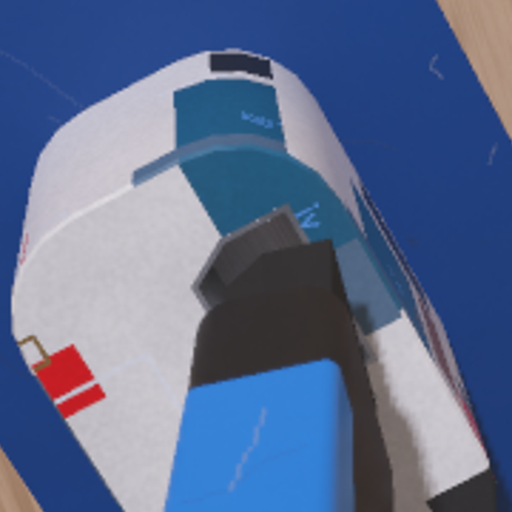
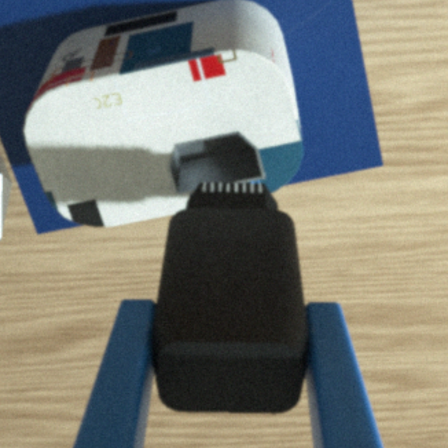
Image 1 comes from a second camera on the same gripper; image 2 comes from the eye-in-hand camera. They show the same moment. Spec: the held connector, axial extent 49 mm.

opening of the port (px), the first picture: (278, 311)
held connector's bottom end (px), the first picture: (298, 334)
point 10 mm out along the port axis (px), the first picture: (285, 360)
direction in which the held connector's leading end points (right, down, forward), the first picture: [0.01, -0.28, 0.96]
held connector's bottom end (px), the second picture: (232, 206)
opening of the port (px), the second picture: (213, 162)
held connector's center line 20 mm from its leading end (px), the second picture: (231, 263)
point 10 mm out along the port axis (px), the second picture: (212, 189)
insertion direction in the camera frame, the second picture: [0.00, -0.38, 0.93]
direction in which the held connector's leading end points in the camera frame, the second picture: [0.01, -0.28, 0.96]
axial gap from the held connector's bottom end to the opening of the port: 13 mm
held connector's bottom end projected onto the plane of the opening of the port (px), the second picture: (231, 170)
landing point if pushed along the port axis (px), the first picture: (288, 272)
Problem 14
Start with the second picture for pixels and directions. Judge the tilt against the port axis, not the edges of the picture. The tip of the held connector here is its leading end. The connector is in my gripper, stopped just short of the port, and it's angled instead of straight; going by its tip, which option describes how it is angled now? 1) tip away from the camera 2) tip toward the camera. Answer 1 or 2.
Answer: 1
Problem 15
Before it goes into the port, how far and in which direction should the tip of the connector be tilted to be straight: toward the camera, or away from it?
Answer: 6° toward the camera
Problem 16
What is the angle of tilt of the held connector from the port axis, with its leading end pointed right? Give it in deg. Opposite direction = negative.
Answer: 1
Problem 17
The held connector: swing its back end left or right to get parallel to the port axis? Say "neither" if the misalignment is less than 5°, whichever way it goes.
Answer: neither
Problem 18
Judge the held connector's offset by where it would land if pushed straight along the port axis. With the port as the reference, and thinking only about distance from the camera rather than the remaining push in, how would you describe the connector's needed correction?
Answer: Closer to the camera
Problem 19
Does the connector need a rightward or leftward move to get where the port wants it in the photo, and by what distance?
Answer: Leftward, 4 mm
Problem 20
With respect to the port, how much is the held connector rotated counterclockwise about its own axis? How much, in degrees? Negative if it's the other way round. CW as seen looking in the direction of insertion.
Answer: -14
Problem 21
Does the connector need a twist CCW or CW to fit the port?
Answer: It needs a 14° twist CCW.
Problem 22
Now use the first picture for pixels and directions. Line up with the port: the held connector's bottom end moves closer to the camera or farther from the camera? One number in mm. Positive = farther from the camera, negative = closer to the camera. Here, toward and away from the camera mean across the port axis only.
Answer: 4
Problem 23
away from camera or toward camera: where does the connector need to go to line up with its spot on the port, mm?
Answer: away from camera, 4 mm
